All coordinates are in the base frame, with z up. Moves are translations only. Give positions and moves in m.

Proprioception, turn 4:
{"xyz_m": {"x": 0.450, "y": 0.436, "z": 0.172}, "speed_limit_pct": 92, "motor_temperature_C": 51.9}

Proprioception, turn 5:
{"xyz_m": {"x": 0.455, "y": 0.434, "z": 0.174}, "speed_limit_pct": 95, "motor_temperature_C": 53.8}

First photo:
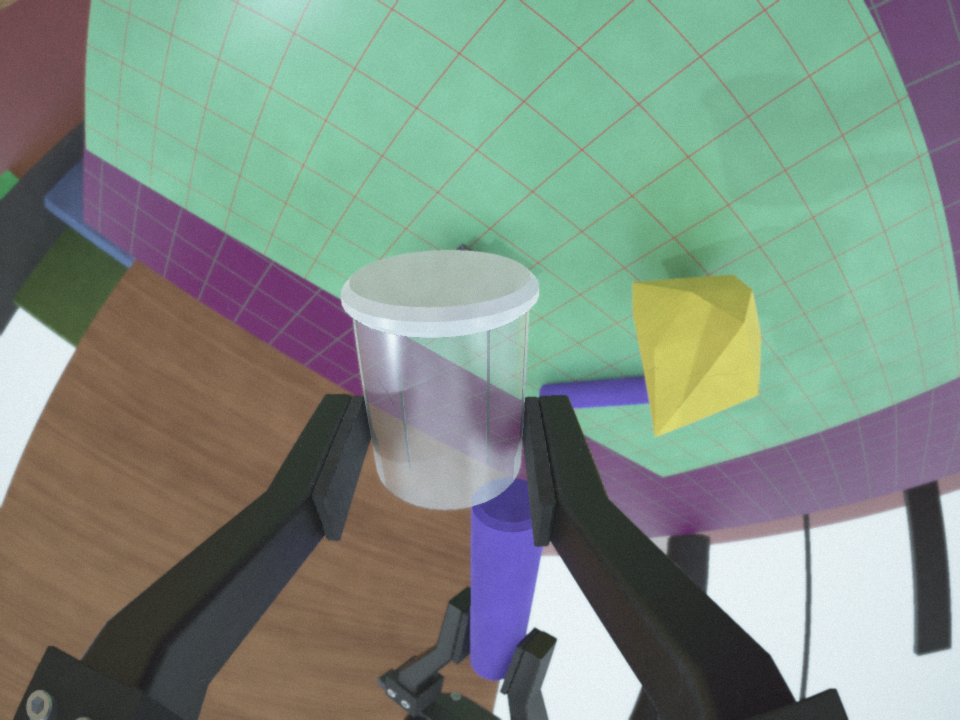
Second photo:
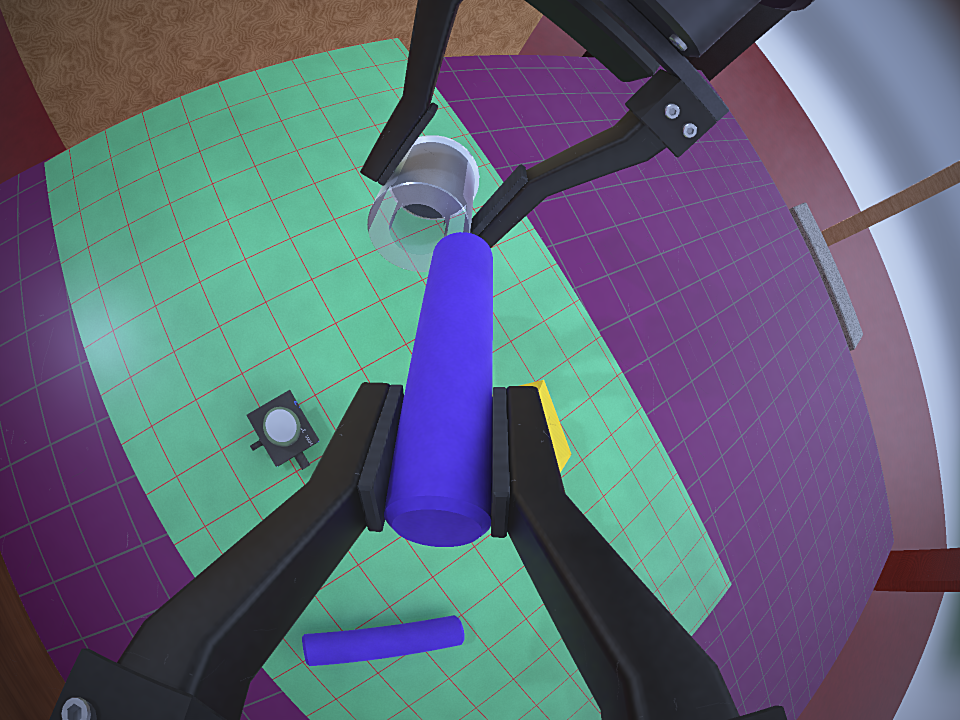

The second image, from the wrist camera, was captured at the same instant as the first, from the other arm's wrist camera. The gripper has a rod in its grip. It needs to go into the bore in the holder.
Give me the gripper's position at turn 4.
{"x": 0.450, "y": 0.436, "z": 0.172}
